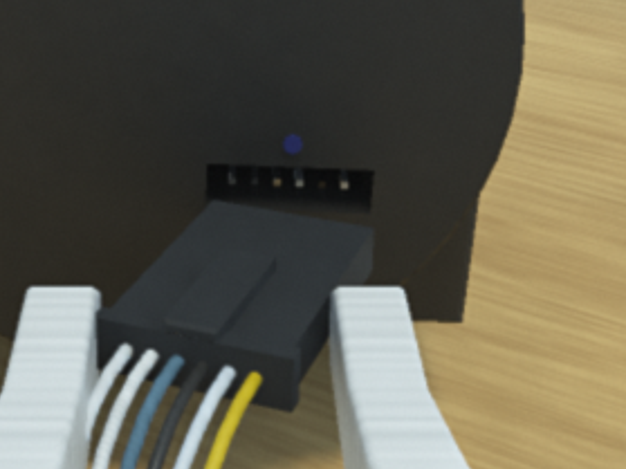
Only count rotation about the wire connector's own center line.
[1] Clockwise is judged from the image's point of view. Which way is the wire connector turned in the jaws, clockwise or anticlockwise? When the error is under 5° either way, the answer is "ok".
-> ok
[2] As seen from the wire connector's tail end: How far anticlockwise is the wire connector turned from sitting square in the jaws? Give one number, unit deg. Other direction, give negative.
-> -0.3
